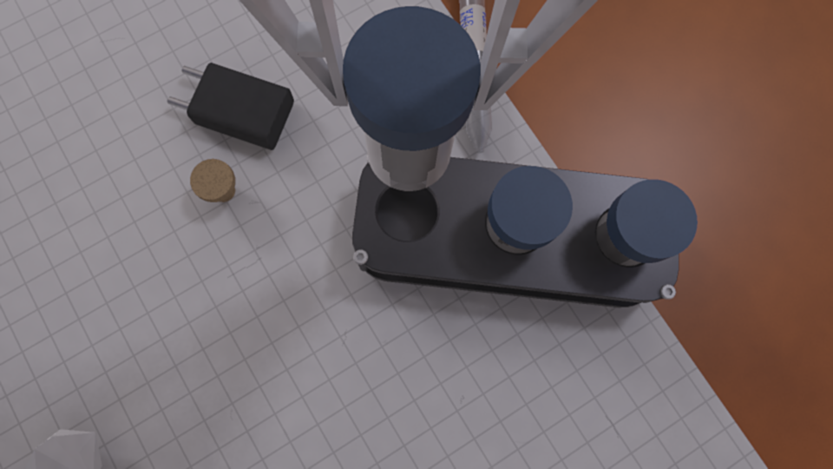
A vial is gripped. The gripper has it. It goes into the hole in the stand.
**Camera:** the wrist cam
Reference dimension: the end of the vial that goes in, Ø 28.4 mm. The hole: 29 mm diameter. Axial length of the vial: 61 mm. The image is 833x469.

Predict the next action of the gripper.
It's lined up and straight, so slide it straight in.
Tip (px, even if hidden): (409, 152)
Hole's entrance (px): (407, 210)
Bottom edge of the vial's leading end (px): (409, 187)
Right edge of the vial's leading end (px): (446, 152)
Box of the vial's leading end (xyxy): [372, 117, 445, 187]
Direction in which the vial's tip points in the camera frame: [-0.02, 0.21, 0.98]

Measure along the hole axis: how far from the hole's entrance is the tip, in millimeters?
Unclear from nearly end-on: about 77 to 107 mm. A look from the side would help.
